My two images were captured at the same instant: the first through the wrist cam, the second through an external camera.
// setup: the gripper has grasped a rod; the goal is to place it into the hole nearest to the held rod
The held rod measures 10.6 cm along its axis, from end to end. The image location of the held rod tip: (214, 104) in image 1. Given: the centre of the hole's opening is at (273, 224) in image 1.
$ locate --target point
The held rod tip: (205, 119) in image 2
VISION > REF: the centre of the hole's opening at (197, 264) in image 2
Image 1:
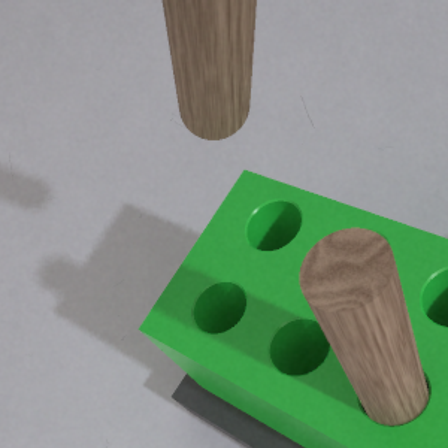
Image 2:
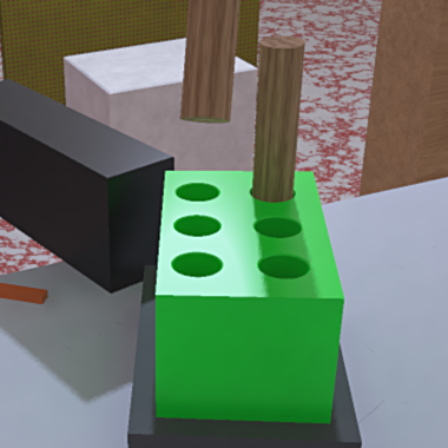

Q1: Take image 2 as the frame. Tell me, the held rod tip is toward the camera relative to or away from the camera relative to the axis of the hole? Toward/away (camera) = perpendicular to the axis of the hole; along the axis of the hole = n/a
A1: away
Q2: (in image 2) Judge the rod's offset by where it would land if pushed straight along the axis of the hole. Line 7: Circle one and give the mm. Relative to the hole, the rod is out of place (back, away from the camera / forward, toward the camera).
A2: Back, away from the camera, 4.3 mm
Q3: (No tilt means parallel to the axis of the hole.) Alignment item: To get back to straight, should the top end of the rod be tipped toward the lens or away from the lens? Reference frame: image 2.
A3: The top end should be tipped 28° toward the lens.
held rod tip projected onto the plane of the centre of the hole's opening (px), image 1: (280, 232)
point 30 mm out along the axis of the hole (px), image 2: (198, 196)
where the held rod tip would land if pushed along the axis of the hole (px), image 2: (201, 259)
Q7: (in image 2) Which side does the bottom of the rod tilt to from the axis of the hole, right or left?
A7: left
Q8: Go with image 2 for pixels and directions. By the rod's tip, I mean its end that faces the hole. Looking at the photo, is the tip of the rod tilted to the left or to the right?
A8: To the left.
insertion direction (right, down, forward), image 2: [0.04, 0.86, 0.50]
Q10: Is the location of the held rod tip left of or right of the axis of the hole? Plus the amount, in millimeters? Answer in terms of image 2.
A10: right, 1.7 mm
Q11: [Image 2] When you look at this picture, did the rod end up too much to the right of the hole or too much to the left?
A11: right
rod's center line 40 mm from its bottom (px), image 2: (213, 11)
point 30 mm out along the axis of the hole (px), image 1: (243, 168)
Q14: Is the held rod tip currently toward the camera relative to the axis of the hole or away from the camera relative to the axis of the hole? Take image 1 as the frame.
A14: toward
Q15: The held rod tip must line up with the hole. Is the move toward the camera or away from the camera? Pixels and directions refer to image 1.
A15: away
